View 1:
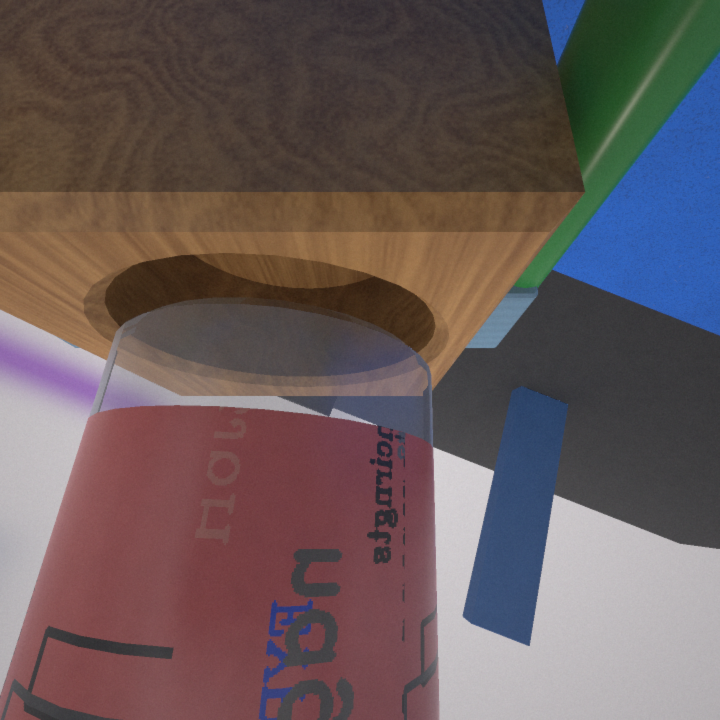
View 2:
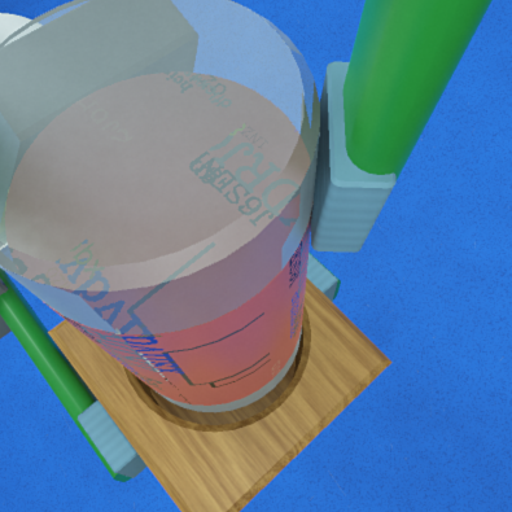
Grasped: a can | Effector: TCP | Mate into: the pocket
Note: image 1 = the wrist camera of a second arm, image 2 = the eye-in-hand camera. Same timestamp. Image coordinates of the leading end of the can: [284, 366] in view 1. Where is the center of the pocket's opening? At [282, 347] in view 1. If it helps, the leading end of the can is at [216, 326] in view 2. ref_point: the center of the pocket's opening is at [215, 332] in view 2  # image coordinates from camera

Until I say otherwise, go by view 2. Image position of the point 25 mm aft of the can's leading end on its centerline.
[203, 294]
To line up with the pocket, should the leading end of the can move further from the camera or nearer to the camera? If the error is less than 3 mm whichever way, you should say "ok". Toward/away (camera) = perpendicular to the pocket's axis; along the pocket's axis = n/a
ok
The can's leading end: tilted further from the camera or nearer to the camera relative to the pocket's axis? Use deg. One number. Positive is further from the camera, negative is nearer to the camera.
-2
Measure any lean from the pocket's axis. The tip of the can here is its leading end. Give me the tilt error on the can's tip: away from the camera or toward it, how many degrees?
Toward the camera, 2°
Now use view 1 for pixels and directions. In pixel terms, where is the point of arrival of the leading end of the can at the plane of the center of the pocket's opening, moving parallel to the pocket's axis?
[286, 347]
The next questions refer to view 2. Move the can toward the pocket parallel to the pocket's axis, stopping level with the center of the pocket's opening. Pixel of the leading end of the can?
[217, 330]
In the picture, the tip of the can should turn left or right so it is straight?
left
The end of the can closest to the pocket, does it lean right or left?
It leans right.
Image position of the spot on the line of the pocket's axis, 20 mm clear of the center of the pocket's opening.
[211, 309]
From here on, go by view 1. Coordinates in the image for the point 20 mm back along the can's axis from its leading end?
[268, 492]
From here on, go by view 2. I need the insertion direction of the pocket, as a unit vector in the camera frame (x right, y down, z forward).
[-0.01, 0.41, 0.91]
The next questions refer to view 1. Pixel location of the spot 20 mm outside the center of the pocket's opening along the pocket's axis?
[274, 469]
